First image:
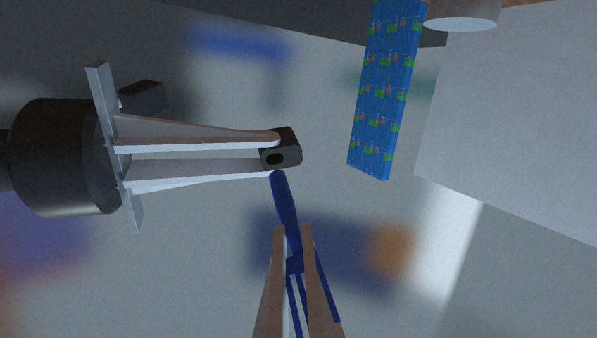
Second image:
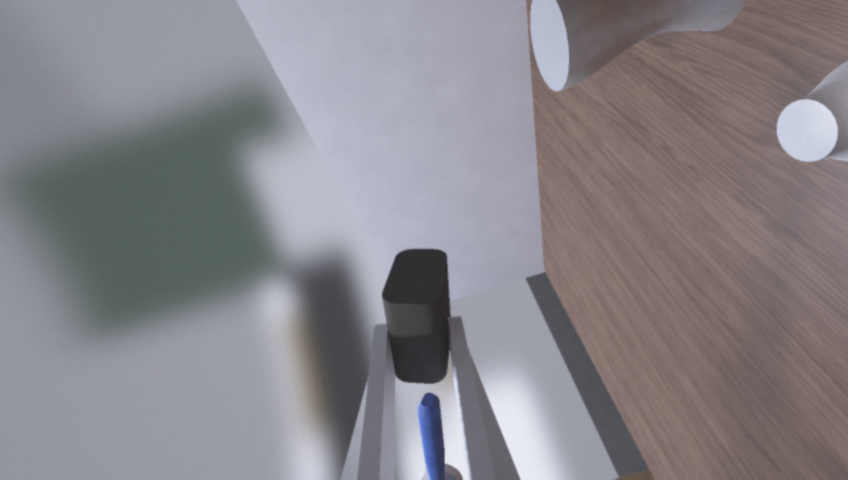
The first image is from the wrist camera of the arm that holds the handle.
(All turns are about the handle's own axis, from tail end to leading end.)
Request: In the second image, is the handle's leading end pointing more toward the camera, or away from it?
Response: toward
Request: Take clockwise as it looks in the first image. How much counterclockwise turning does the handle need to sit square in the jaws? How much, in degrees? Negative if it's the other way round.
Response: -14
